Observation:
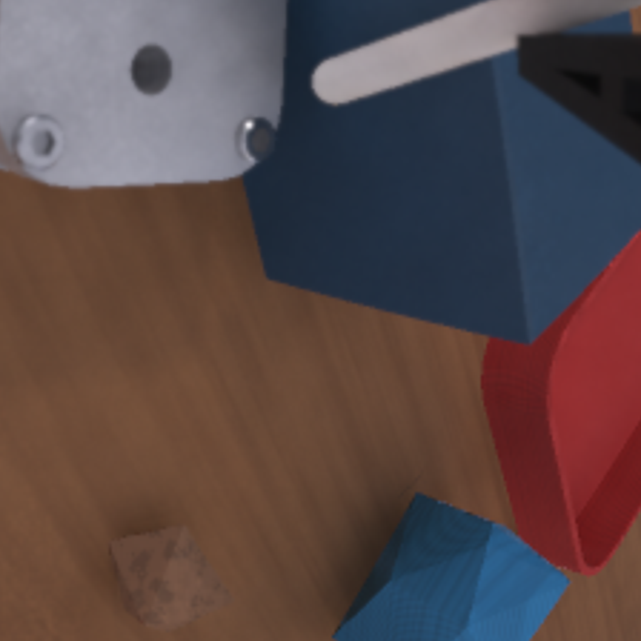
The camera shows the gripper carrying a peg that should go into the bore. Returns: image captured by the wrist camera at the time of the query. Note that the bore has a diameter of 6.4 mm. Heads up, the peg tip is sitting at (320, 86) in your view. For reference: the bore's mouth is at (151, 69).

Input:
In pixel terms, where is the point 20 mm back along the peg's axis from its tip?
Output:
(432, 48)

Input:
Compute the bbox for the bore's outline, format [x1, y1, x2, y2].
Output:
[130, 44, 172, 95]

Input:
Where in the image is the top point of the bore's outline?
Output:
(153, 44)

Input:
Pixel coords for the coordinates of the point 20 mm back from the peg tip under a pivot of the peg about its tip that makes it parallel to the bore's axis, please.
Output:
(436, 93)

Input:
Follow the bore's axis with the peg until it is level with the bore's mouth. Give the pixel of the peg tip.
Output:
(292, 84)

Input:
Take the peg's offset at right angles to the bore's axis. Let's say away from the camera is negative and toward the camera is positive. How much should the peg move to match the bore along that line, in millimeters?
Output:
+24.7 mm

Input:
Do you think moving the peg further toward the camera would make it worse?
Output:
No

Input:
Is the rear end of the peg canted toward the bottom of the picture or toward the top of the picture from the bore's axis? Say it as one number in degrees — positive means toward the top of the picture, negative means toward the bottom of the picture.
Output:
16

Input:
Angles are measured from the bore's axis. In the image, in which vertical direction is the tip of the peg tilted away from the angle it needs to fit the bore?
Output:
Down

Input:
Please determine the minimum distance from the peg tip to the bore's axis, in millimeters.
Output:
24.7
